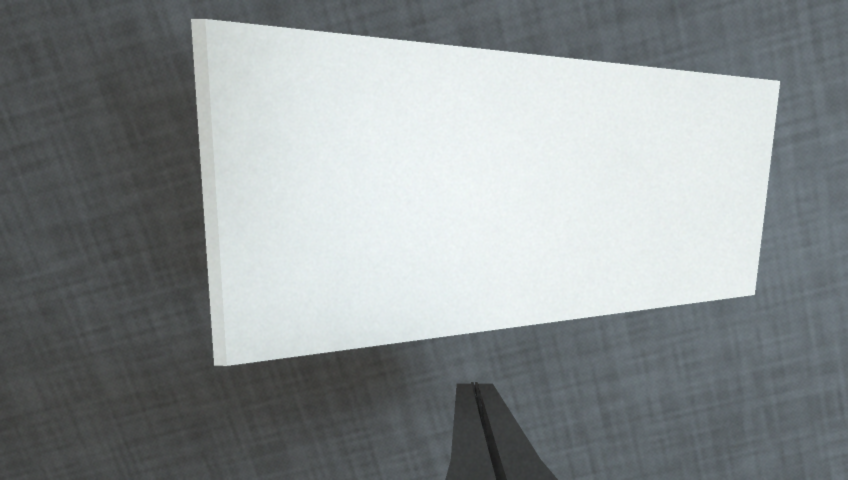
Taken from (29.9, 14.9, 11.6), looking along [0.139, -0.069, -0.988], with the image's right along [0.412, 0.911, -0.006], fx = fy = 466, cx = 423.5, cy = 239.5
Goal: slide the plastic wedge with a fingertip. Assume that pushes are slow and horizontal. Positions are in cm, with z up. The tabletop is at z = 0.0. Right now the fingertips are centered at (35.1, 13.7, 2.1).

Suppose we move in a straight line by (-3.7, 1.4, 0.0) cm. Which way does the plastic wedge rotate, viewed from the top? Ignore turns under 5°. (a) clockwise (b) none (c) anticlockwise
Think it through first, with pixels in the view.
The push goes from (473, 409) to (465, 232).
In the view, it goes mostly up.
The center of mass is at (461, 192).
The push's line passes through the center of mass.
Pushing up, through the center of mass, slides it with almost no turn.
Answer: b

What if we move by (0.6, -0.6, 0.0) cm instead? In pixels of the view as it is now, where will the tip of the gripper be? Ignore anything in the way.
(459, 440)
